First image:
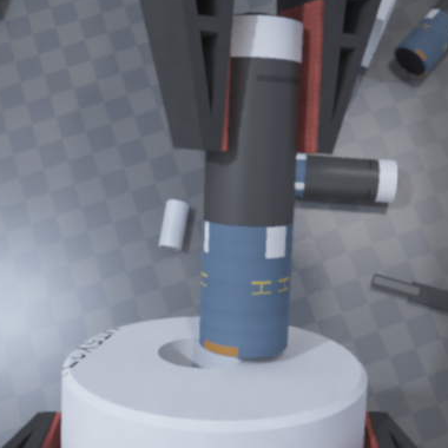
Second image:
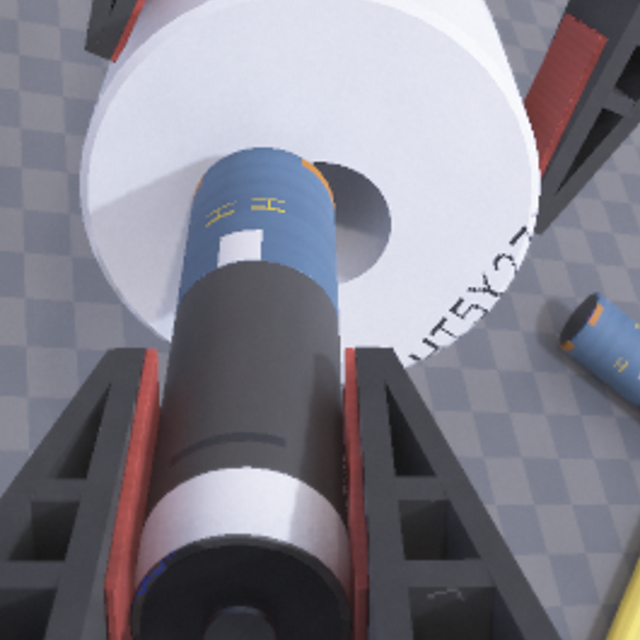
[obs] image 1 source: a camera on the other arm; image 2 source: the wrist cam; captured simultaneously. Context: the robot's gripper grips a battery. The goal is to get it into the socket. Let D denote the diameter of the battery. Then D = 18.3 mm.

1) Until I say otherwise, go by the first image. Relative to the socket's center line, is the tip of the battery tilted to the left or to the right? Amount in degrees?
0°
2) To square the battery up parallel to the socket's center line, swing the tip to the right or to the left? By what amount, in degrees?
0°
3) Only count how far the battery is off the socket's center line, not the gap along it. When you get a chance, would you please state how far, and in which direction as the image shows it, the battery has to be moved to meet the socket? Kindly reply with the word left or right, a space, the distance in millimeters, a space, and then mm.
left 8 mm
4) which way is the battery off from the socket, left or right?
right
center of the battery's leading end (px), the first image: (243, 344)
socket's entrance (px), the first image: (203, 351)
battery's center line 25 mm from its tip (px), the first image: (248, 224)
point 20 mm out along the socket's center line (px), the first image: (206, 256)
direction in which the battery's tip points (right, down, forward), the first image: [-0.04, 0.99, 0.10]
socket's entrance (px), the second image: (320, 225)
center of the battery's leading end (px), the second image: (263, 209)
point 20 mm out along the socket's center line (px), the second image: (322, 317)
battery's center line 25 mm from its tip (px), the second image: (256, 327)
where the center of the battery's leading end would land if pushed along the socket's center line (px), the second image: (263, 200)
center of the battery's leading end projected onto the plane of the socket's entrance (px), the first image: (242, 353)
